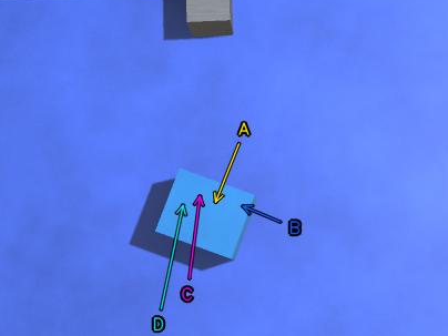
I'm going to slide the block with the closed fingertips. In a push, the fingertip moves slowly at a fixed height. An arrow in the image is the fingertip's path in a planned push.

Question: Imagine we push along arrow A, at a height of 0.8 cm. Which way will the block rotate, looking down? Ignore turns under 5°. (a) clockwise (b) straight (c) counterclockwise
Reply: b

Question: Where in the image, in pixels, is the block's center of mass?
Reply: [208, 215]

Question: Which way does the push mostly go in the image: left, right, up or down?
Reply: down
